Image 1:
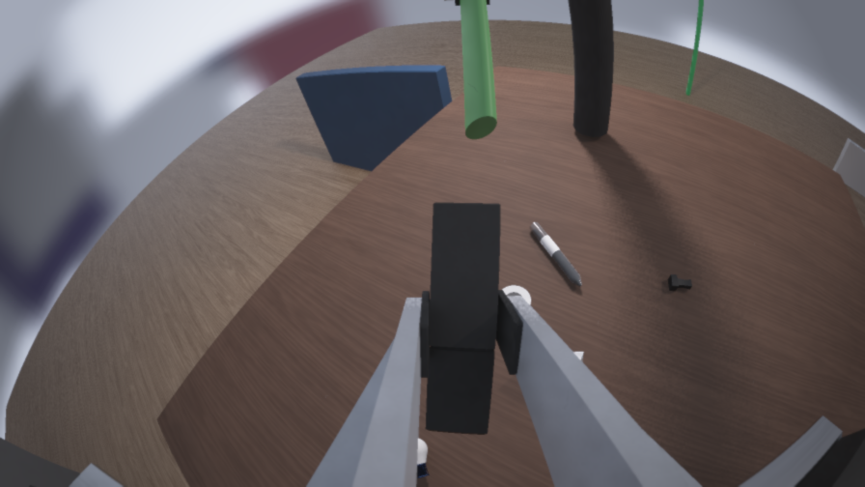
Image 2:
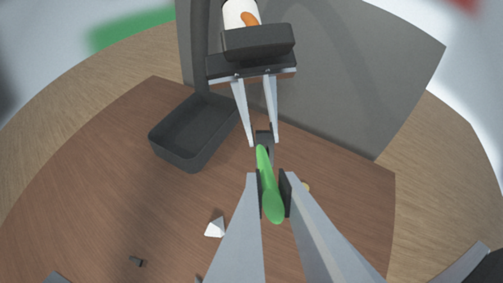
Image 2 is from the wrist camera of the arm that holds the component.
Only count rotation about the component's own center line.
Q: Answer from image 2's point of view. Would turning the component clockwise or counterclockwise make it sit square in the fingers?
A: Clockwise

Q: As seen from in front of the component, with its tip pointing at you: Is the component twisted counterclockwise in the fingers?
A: No

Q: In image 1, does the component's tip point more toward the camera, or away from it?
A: Toward
